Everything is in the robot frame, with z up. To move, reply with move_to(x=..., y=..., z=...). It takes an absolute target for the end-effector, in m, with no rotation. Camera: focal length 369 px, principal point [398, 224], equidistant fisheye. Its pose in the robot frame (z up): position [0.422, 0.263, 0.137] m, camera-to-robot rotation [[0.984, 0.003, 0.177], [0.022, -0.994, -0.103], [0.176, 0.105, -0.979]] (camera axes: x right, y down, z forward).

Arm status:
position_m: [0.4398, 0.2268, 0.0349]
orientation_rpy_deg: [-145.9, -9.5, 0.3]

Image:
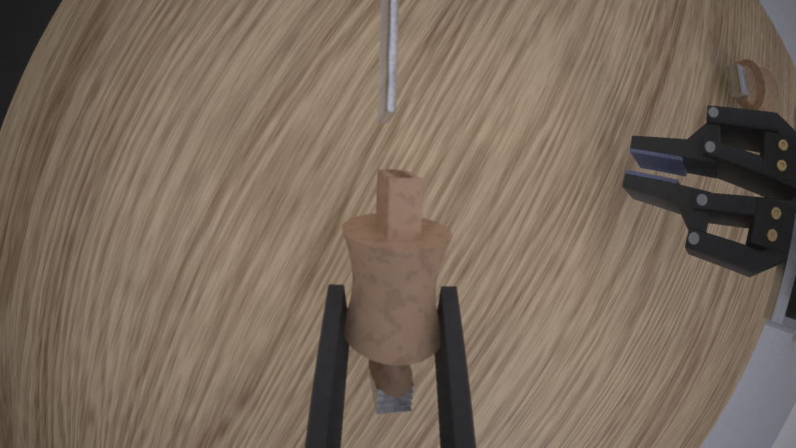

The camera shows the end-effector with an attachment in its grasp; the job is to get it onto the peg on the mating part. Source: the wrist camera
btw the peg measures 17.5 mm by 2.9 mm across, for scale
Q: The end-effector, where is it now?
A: [0.4398, 0.2268, 0.0349]
